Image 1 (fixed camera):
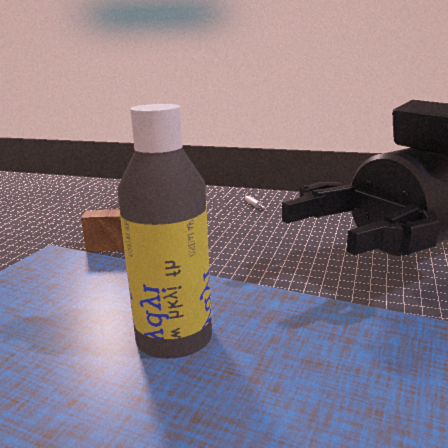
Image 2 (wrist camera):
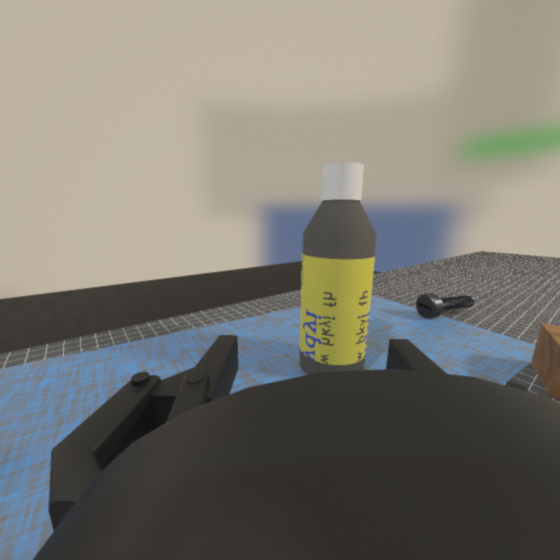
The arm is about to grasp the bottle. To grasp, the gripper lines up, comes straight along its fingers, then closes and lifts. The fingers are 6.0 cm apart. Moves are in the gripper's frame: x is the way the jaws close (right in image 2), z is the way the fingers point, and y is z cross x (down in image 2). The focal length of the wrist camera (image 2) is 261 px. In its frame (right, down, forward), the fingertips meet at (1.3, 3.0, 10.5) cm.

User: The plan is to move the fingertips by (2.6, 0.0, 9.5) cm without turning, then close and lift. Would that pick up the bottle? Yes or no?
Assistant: Yes

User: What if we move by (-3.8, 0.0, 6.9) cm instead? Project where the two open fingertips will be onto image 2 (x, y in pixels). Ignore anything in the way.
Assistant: (201, 299) and (291, 301)

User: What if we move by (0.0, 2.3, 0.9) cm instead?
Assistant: (243, 387) and (374, 391)

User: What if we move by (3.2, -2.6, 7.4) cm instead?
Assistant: (306, 261) and (399, 263)

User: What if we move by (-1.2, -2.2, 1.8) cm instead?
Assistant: (217, 287) and (349, 289)

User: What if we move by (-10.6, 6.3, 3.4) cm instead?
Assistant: (78, 414) and (176, 417)

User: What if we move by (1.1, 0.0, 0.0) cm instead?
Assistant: (264, 353) and (414, 356)

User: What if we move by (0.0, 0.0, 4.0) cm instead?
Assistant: (251, 316) and (360, 318)
